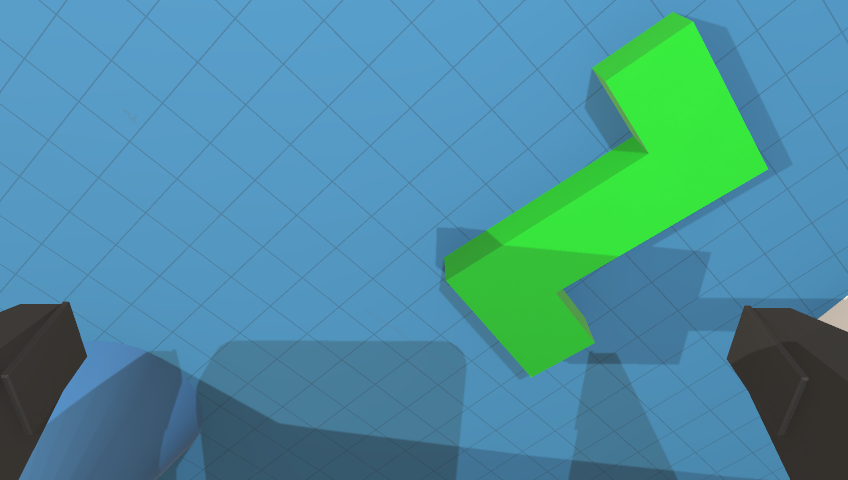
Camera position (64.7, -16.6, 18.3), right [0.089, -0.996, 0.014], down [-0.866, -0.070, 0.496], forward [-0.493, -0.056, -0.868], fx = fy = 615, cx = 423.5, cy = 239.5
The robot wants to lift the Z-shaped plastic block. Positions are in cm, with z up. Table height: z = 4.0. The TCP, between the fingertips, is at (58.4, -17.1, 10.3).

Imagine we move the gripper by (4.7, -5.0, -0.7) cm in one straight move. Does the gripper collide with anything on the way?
No

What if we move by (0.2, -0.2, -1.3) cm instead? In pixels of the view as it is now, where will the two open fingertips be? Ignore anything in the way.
(124, 276) and (717, 280)

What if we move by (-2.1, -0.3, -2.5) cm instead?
(166, 335) and (664, 337)
